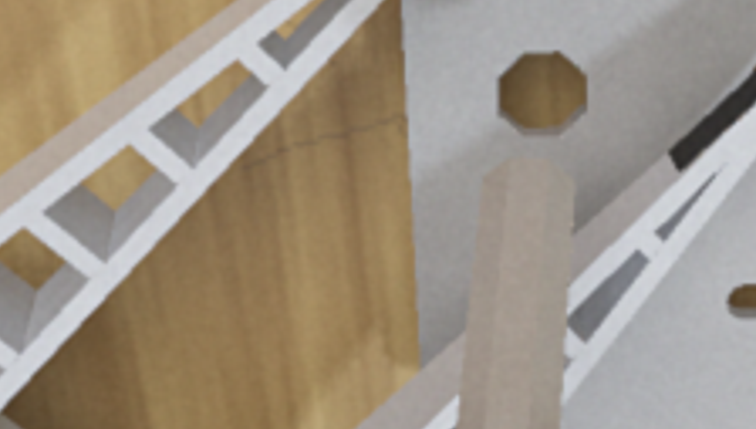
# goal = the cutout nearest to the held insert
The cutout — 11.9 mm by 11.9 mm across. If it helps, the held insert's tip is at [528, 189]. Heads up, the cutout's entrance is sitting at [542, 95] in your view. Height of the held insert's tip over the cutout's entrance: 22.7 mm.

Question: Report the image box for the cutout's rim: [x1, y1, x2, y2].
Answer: [497, 52, 586, 137]

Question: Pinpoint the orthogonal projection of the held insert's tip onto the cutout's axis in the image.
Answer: [551, 164]

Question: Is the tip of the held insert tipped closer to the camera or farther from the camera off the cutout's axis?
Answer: closer

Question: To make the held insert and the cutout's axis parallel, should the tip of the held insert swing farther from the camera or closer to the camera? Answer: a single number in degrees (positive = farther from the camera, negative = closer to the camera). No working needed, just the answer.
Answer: 17

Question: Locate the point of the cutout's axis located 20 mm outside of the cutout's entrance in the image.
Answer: [549, 155]

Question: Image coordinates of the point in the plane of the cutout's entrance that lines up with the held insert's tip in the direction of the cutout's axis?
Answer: [521, 119]

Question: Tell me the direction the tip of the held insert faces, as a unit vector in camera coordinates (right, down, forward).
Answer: [0.09, -0.78, 0.62]

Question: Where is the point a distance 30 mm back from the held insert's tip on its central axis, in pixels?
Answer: [514, 366]

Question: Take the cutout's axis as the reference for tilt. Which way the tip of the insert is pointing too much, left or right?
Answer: It points too much to the right.

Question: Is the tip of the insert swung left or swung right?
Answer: It's swung right.

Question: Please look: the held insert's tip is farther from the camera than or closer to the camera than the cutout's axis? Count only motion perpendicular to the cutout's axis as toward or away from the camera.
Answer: farther

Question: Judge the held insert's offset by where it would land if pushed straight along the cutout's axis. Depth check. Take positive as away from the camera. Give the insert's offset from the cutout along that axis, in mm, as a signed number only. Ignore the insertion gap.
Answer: +3.0

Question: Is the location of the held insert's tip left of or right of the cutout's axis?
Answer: left

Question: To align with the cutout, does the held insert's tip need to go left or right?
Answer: right

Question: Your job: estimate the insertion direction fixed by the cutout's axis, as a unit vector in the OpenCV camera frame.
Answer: [0.00, -0.55, 0.83]
